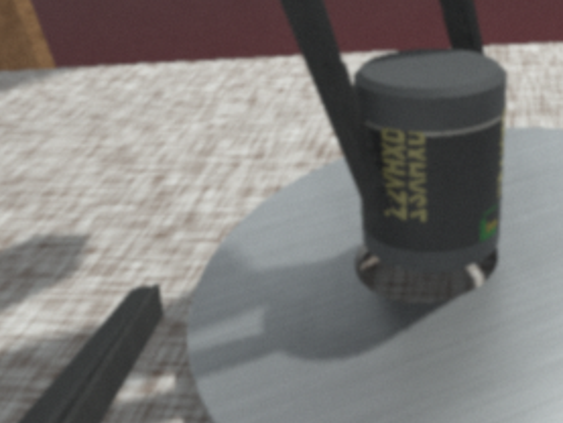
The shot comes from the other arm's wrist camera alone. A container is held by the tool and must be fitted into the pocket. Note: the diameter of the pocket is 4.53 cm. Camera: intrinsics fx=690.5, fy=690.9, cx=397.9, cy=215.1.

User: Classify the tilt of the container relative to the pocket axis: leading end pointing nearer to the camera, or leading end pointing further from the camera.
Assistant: nearer

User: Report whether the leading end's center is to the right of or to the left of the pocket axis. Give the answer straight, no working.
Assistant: right

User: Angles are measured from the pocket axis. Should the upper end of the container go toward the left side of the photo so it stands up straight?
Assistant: Yes

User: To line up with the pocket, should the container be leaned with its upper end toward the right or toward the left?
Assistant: Its upper end should be leaned toward the left.

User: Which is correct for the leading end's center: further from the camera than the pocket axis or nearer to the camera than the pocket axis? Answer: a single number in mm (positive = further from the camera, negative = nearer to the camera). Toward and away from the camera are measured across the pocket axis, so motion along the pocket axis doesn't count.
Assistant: +0.9

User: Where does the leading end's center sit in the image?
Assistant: [430, 240]

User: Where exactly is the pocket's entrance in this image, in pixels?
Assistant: [425, 256]

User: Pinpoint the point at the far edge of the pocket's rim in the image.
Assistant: [422, 217]

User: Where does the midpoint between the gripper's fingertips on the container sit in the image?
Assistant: [438, 174]

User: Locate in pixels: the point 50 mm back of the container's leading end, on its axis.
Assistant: [429, 83]

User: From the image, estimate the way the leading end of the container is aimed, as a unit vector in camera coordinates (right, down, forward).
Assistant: [0.03, 0.88, 0.47]

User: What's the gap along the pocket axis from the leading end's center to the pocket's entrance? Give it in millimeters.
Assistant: 5.5 mm

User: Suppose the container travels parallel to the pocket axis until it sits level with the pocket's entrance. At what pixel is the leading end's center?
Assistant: [432, 254]

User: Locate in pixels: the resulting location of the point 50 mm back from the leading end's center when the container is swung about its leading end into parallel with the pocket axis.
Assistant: [417, 89]
